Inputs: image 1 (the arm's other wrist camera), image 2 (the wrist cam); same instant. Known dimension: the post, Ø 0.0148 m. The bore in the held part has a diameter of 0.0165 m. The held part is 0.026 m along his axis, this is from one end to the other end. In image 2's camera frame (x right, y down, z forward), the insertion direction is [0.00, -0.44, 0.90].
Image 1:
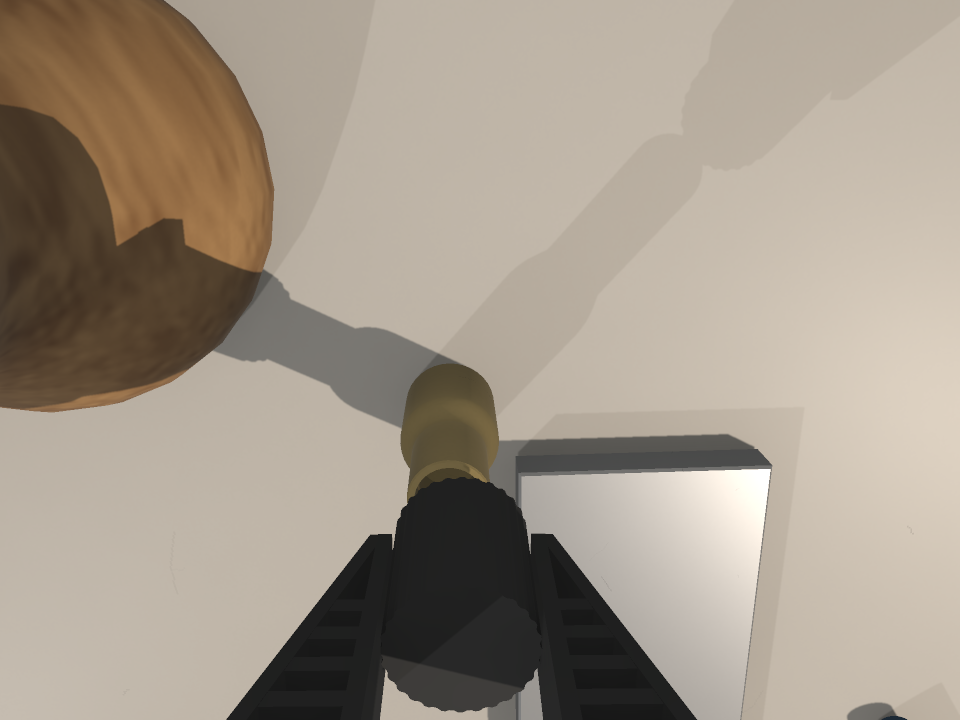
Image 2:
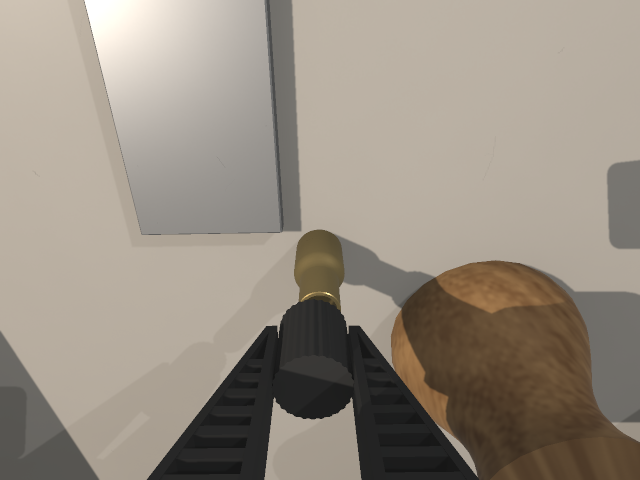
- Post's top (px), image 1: (449, 499)
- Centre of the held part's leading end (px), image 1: (461, 533)
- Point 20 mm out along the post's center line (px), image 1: (448, 565)
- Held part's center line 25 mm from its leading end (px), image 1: (461, 646)
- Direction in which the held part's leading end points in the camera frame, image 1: [-0.02, -0.38, 0.92]
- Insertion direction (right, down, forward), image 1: [-0.03, -0.32, 0.95]
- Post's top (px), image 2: (319, 310)
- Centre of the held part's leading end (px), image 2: (313, 327)
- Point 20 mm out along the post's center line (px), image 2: (319, 351)
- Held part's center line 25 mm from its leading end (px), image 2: (313, 386)
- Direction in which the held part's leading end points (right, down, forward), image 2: [-0.02, -0.38, 0.92]
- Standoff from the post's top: 0.0101 m
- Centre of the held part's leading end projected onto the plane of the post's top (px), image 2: (313, 308)
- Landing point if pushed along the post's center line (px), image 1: (460, 502)

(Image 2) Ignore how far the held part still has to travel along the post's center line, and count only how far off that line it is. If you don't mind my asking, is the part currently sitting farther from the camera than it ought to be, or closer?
closer

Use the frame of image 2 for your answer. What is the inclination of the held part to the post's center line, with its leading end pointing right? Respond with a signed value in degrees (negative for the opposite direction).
-1

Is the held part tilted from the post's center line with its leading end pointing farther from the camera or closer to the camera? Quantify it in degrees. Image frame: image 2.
Farther, 4°

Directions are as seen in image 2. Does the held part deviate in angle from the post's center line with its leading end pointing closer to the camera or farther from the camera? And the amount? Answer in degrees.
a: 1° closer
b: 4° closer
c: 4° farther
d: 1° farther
c

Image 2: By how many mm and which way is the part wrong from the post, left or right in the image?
2.0 mm left

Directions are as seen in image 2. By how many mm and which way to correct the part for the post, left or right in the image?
2.0 mm right

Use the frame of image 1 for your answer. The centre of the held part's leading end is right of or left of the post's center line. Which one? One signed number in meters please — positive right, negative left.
+0.0020

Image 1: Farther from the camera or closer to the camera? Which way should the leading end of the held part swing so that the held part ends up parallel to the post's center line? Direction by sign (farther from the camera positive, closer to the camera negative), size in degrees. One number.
+4
